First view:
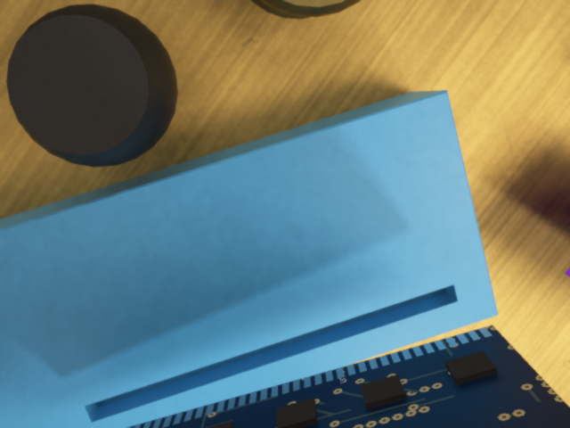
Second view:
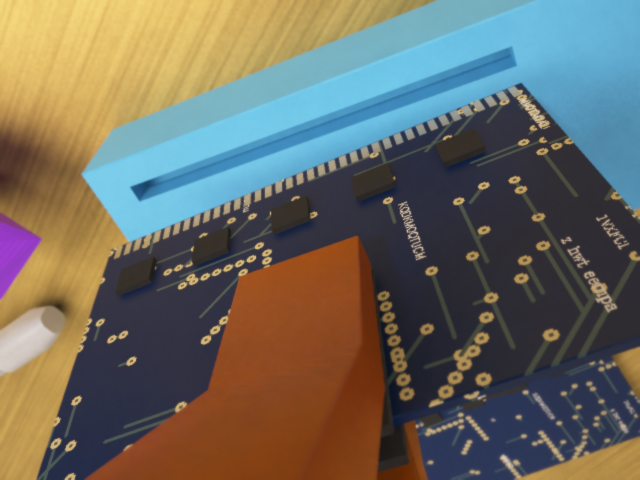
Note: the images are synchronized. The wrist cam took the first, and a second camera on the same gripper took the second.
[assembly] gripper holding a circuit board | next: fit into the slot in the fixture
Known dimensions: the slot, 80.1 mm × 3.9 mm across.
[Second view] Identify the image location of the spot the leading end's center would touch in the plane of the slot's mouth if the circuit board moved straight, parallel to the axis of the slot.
(310, 133)
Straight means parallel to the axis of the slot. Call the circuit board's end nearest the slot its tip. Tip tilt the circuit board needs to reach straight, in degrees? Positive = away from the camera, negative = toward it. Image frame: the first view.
-2°
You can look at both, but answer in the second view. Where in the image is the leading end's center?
(306, 174)
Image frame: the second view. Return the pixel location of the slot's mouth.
(309, 130)
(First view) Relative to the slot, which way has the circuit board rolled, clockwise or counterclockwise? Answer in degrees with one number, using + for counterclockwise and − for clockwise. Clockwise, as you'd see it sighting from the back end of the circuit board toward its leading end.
0
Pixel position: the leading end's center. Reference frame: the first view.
(282, 387)
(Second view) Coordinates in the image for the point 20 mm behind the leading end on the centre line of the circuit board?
(313, 239)
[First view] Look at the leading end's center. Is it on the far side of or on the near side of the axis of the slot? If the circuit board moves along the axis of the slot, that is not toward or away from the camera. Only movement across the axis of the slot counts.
near side
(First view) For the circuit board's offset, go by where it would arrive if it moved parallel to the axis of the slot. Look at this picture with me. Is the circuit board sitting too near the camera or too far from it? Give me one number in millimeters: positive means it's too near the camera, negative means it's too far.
+1 mm
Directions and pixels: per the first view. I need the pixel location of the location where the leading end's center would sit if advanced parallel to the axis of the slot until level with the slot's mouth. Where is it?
(273, 349)
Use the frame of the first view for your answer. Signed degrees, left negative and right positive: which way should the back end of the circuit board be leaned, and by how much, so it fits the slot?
+6°
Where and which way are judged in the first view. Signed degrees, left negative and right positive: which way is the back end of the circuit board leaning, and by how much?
-6°
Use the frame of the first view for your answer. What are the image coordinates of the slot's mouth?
(274, 352)
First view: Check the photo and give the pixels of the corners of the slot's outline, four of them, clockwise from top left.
(84, 406), (453, 284), (457, 301), (91, 422)
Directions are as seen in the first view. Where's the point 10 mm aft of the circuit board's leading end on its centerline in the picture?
(281, 417)
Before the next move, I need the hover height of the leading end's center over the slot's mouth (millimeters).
16 mm
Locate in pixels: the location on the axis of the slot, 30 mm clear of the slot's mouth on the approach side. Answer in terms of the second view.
(298, 214)
